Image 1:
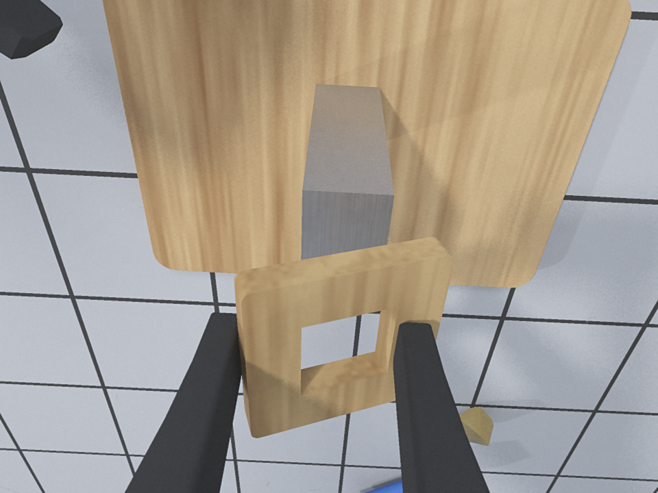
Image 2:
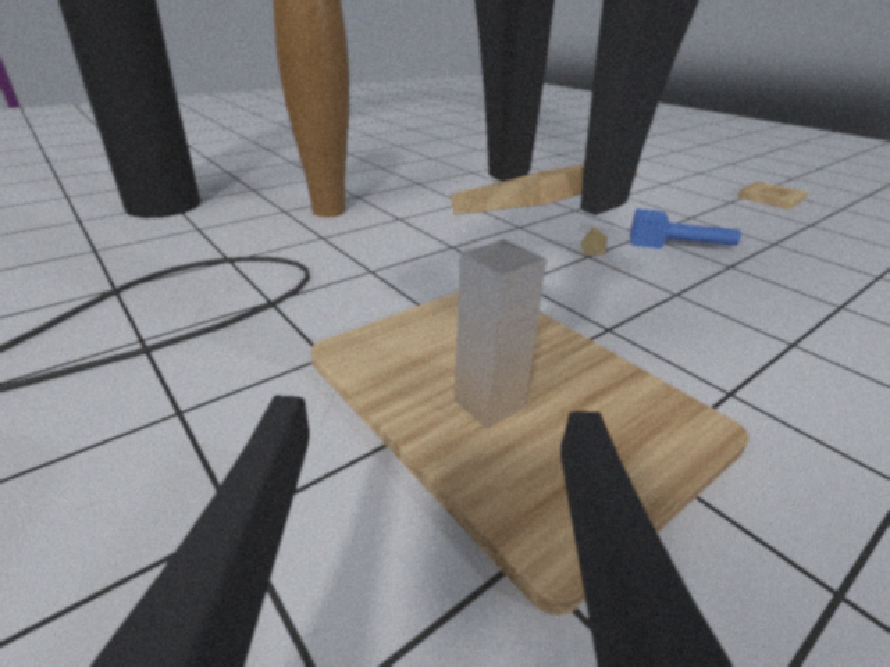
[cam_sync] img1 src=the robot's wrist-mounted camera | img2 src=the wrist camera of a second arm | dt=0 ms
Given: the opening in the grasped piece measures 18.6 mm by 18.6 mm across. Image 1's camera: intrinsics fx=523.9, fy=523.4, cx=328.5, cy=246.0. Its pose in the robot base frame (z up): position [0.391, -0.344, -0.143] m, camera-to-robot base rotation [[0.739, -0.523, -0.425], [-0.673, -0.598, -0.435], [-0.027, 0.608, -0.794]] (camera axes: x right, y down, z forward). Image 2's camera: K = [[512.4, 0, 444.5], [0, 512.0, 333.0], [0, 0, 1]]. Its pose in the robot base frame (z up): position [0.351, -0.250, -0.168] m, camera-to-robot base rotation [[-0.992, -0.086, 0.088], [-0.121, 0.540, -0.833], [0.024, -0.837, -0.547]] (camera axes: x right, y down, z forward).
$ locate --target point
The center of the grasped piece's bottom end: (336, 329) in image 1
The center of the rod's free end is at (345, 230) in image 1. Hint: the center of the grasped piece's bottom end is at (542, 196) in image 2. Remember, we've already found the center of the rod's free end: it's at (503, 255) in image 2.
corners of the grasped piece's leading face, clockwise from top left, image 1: (232, 271), (439, 234), (411, 371), (244, 414)
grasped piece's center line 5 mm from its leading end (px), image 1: (345, 347)
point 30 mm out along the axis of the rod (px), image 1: (344, 337)
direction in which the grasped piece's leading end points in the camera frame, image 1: [-0.33, -0.57, 0.75]
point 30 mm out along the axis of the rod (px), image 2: (512, 151)
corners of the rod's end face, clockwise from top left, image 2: (460, 252), (504, 239), (546, 258), (501, 274)
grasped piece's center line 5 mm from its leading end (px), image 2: (539, 179)
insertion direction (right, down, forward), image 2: [-0.02, 0.84, 0.55]
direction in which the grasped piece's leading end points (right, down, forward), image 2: [0.21, 0.93, 0.29]
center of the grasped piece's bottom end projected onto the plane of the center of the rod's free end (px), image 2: (536, 246)
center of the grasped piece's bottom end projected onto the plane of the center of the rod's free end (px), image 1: (337, 278)
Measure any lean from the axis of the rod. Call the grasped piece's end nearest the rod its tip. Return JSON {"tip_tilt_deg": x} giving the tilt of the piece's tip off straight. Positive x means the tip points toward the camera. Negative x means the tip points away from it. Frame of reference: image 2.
{"tip_tilt_deg": 13.5}
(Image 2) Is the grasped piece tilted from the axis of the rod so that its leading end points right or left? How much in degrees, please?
16.0° right
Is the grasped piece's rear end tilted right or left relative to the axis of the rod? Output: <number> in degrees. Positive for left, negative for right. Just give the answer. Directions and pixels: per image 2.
16.0
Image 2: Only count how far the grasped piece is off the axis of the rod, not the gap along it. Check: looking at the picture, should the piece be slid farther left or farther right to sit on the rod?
Farther left
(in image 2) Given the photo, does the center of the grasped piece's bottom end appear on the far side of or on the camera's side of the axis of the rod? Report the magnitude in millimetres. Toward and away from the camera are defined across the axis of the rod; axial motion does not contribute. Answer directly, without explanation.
9.2 mm to the far side
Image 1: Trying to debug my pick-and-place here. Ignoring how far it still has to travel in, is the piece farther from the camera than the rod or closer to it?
Farther
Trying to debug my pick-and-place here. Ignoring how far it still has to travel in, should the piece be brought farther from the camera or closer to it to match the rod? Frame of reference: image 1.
Closer
